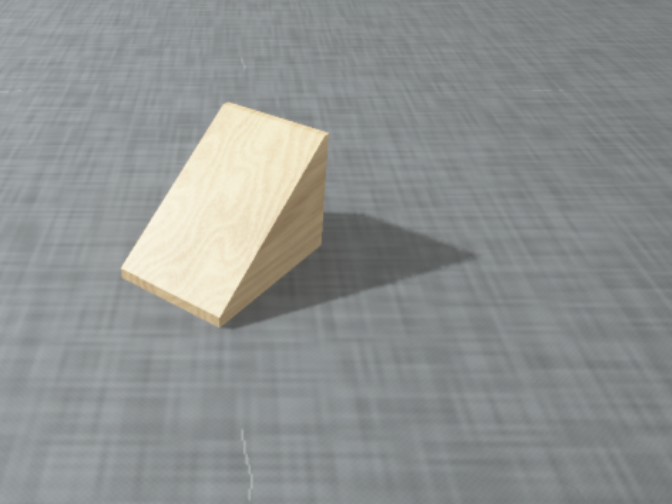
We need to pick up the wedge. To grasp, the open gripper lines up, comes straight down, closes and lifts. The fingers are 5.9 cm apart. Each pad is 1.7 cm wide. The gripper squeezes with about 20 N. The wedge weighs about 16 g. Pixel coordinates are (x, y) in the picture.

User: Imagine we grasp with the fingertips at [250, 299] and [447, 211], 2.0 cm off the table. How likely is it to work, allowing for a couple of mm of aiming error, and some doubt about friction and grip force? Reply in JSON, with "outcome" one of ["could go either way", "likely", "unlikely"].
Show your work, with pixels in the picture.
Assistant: Way in: clear.
Between the pads: nothing. They close 1.5 cm to the side of it.
Answer: {"outcome": "unlikely"}
